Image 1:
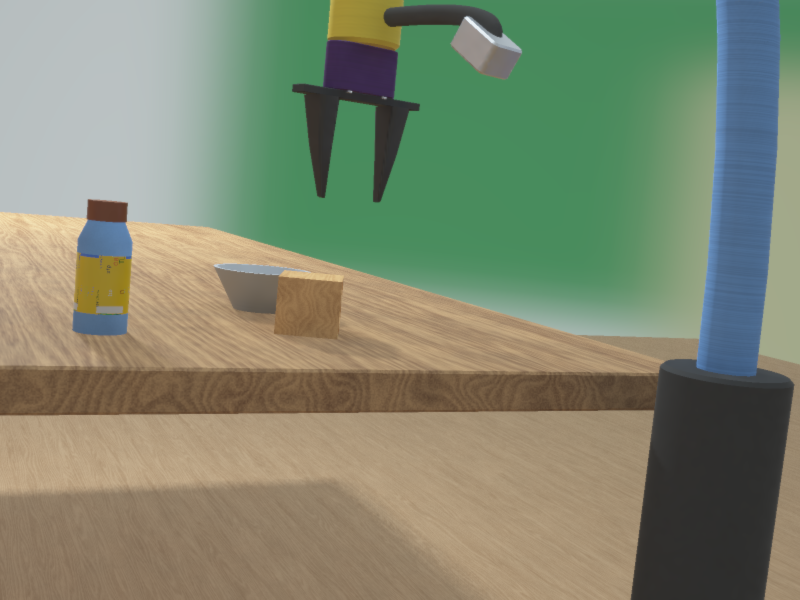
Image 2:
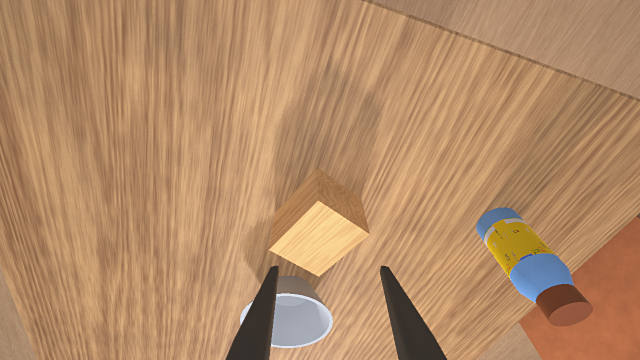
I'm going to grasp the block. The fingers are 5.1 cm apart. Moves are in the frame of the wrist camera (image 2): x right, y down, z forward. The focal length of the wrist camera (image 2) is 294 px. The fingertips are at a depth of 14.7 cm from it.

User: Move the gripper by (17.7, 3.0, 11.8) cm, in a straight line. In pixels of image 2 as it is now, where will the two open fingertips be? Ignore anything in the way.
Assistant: (493, 262) and (549, 262)

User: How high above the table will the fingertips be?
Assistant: 3.2 cm

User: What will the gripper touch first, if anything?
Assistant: The bottle

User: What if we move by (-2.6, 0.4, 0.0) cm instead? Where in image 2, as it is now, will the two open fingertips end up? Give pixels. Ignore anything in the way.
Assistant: (226, 277) and (328, 277)

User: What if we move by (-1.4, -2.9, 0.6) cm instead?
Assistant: (253, 209) and (351, 209)

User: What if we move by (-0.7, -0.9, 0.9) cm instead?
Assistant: (268, 246) and (363, 247)

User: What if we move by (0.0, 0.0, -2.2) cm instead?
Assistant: (271, 284) and (390, 284)

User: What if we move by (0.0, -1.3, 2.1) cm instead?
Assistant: (283, 235) and (372, 235)

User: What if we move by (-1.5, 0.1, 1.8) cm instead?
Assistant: (256, 261) and (347, 261)

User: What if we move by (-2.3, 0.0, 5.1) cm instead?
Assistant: (255, 246) and (331, 246)

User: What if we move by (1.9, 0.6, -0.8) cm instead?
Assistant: (316, 287) and (423, 287)
